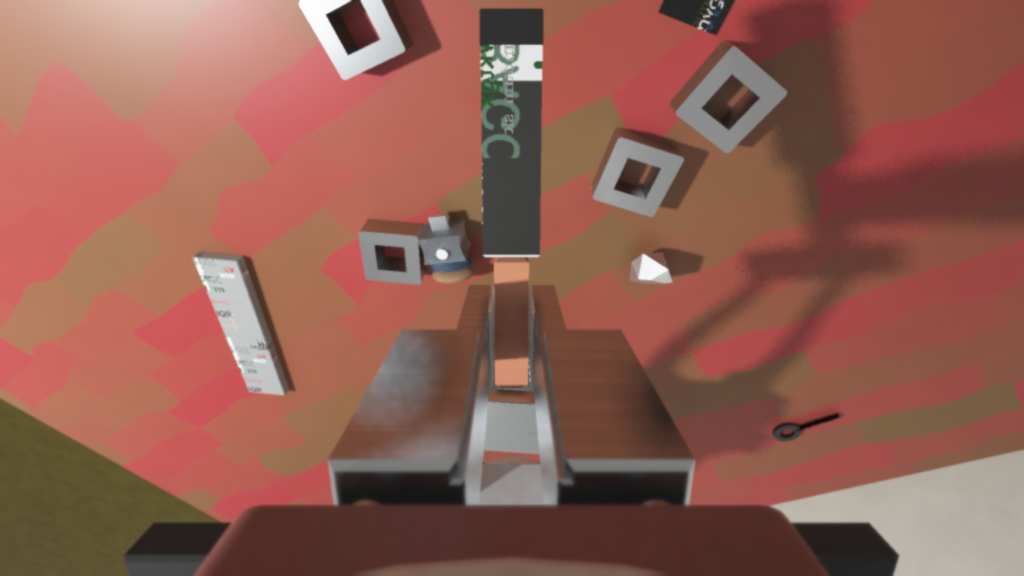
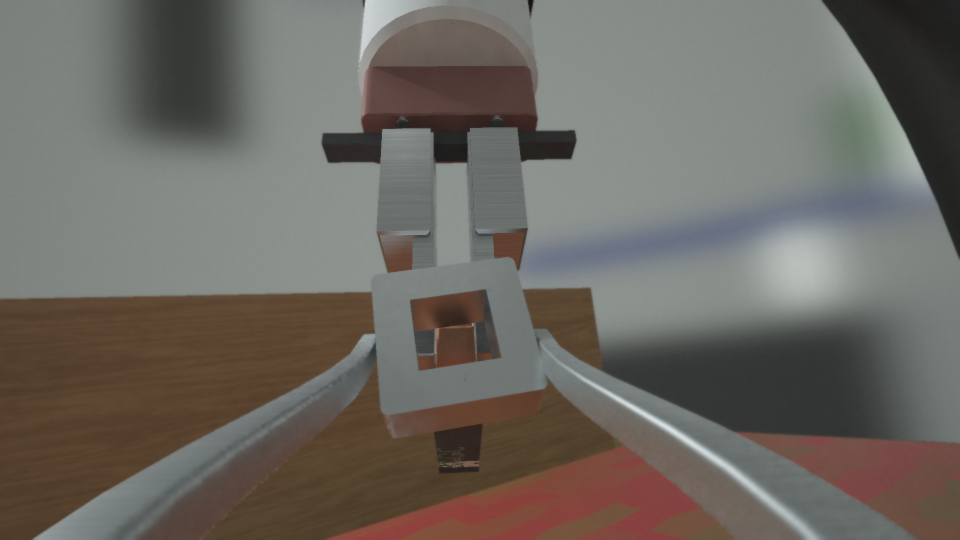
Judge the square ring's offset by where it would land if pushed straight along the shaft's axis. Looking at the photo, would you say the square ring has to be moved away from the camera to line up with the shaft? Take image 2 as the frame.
Yes

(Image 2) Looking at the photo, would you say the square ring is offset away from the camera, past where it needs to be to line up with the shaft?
No

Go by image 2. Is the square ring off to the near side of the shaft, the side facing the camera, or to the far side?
near

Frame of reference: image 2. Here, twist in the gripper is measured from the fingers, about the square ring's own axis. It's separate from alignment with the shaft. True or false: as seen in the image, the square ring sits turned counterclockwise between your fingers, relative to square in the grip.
True

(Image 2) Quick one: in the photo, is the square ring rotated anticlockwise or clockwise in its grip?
It's rotated anticlockwise in its grip.

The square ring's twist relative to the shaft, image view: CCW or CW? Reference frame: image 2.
CCW
